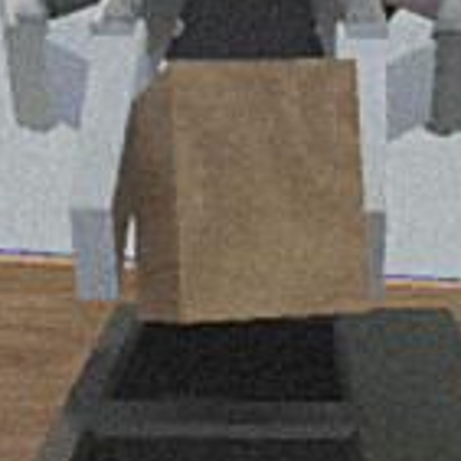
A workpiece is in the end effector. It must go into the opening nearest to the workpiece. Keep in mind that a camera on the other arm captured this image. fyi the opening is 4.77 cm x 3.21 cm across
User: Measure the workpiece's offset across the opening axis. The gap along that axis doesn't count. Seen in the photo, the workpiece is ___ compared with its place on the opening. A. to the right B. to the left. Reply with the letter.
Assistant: A
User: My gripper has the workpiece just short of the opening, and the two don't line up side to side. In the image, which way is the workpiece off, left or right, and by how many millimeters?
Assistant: Right, 2 mm
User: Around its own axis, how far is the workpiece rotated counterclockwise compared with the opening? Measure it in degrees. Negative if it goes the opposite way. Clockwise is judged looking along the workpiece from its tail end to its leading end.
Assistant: 15
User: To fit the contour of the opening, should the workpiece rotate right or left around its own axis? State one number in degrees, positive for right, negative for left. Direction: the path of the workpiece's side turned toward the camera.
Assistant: -15
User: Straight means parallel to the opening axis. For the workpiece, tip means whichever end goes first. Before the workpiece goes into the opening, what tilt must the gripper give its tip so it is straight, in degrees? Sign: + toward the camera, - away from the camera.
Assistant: -13°
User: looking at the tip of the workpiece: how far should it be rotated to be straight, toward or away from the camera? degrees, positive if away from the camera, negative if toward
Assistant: +13°
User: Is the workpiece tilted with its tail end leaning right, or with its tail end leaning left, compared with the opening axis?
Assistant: left
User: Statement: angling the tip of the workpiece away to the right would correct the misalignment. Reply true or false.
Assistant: false
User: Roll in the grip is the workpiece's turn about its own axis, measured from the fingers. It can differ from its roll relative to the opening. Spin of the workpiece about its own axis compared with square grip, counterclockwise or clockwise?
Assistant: counterclockwise
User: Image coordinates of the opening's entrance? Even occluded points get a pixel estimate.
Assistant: (233, 351)
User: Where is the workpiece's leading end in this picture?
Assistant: (244, 316)
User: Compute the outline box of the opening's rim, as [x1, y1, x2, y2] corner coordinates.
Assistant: [107, 313, 344, 399]
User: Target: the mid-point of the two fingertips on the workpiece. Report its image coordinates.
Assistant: (229, 255)
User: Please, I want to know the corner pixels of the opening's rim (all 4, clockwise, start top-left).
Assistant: (144, 313), (332, 315), (344, 399), (107, 397)
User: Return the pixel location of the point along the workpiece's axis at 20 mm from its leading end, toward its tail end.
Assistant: (237, 184)
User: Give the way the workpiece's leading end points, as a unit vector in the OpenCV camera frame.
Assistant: [0.05, 1.00, -0.07]
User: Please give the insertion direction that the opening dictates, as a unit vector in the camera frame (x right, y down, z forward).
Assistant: [-0.01, 0.99, 0.15]
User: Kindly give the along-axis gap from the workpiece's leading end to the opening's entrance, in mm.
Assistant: 6
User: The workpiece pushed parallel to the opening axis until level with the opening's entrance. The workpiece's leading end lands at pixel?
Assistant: (244, 354)
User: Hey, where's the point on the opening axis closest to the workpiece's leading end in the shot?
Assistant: (233, 313)
